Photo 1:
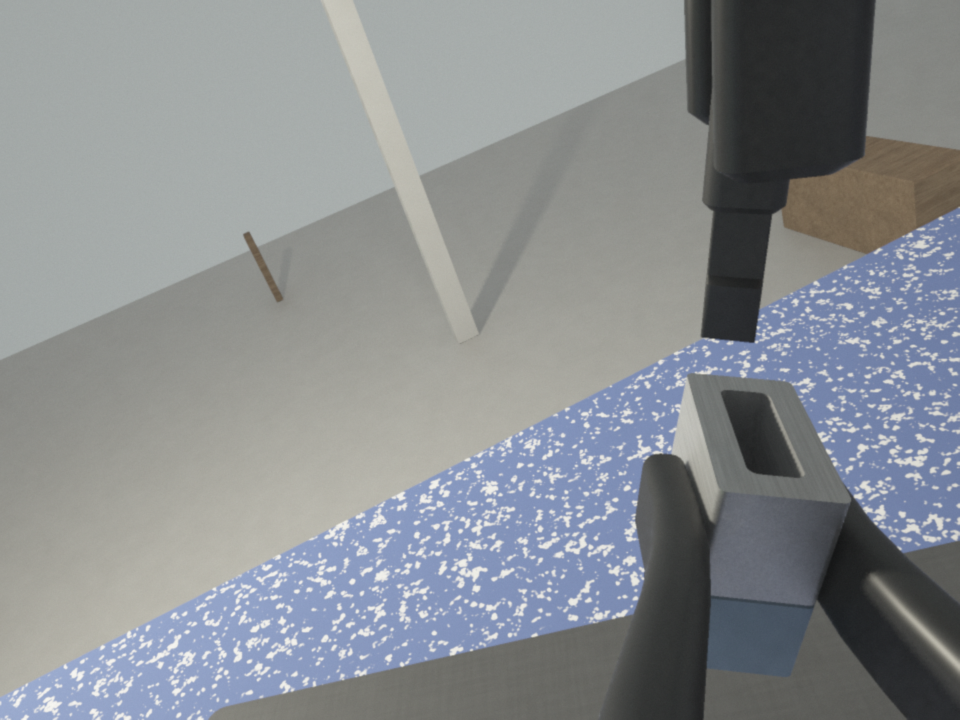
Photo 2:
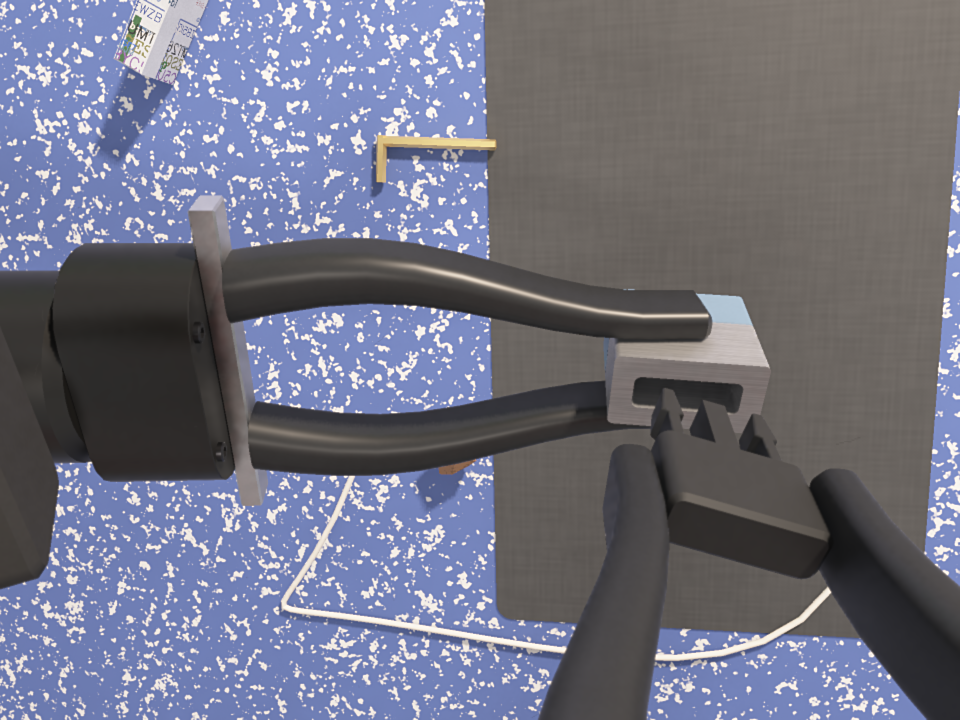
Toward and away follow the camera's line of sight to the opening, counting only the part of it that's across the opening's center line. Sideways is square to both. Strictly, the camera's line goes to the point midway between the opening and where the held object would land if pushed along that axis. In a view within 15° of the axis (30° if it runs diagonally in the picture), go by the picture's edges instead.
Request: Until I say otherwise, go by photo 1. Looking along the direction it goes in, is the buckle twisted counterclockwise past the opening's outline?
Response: No.

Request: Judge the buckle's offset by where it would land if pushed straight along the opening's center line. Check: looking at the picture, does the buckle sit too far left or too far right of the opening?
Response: Too far left

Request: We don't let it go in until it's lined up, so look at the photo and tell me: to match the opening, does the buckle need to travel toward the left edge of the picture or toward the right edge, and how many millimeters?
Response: Toward the right edge, 9 mm

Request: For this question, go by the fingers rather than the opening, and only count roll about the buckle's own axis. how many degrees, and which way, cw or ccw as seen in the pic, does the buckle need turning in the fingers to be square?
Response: 10° ccw

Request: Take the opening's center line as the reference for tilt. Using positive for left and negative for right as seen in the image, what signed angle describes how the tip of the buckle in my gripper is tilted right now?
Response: -5°
